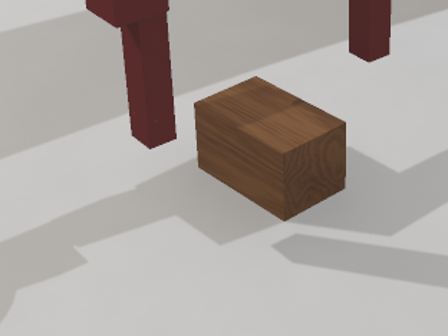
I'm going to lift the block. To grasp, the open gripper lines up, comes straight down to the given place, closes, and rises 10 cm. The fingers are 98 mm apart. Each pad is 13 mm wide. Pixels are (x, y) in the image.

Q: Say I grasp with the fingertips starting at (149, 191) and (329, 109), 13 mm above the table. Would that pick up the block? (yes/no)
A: yes
